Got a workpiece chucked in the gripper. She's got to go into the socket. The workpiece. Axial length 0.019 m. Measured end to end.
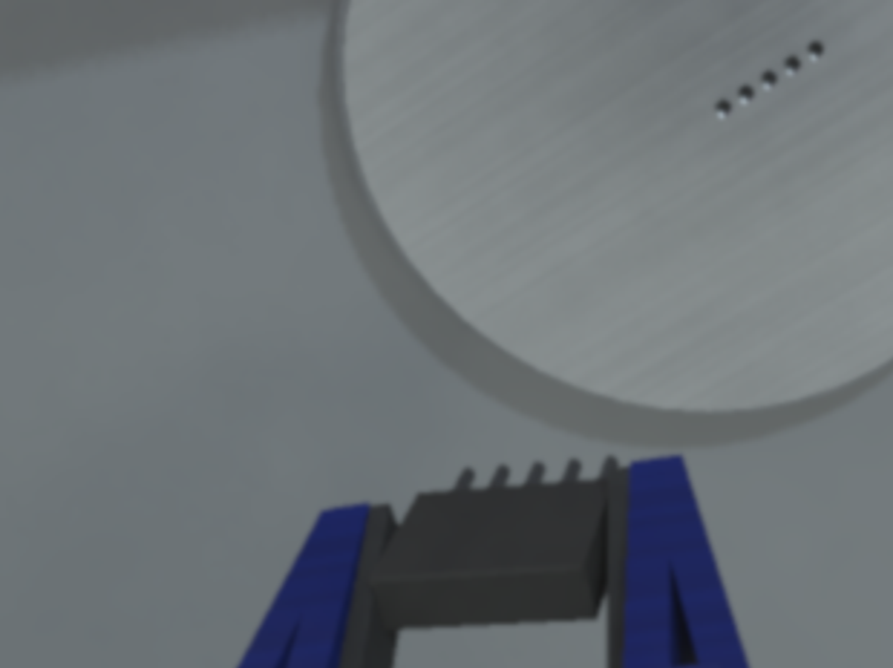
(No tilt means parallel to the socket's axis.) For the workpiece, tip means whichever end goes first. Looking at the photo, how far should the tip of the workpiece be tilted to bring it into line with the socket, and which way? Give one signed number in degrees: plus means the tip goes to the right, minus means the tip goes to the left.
-7°

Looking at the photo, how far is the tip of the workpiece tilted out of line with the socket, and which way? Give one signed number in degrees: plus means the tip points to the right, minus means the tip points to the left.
7°

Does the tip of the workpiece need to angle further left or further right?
Further left

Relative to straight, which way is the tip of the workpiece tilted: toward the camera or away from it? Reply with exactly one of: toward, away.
away

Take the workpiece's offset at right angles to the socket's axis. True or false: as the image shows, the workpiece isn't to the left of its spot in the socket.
False

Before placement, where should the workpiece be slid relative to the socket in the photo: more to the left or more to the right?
It should be slid more to the right.

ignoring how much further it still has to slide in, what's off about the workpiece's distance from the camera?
it's too far

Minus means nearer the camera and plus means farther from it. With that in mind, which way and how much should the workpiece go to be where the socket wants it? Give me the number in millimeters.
-19 mm

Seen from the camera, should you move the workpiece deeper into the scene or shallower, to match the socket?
Shallower

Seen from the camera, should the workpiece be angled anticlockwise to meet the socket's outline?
Yes

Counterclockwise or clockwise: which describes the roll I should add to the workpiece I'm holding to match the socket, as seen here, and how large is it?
Counterclockwise, 22°.

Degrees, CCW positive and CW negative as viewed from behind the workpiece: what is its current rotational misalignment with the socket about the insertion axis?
-22°
